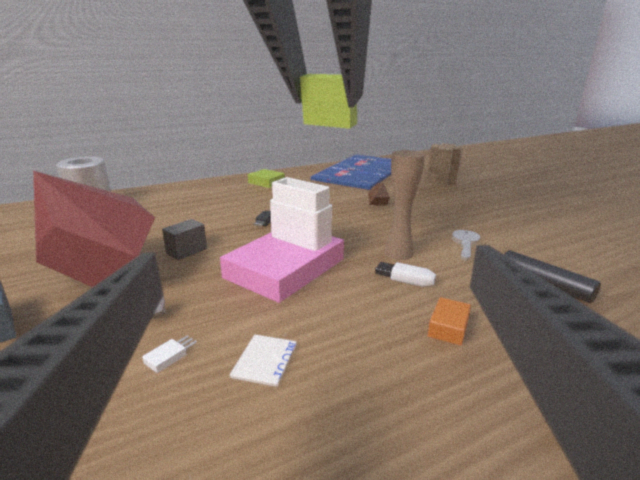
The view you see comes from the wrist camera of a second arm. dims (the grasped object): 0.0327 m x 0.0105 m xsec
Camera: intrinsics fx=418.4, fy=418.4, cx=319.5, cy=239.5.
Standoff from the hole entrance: 43 mm
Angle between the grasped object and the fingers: 18 deg

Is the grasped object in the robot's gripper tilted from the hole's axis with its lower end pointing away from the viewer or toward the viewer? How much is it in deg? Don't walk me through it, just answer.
Away, 6 deg

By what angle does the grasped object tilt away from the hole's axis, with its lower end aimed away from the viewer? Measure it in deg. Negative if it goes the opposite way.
6

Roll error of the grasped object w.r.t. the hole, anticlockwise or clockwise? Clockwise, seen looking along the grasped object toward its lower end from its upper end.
Anticlockwise
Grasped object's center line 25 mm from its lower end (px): [328, 82]
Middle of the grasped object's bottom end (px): [330, 124]
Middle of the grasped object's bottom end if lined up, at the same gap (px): [299, 120]
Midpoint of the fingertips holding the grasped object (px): [328, 99]

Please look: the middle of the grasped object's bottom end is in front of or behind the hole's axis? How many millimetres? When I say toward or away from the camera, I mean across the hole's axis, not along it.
Can't tell exactly from this view: somewhere between 16 mm in front and 5 mm in front. A closer look or another angle would help.

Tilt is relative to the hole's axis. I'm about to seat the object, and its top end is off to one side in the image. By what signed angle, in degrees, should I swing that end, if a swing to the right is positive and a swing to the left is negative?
4°

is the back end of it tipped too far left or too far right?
left
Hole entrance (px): [300, 184]
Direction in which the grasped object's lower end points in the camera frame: [0.06, 0.86, 0.51]
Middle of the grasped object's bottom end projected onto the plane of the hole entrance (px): [329, 190]
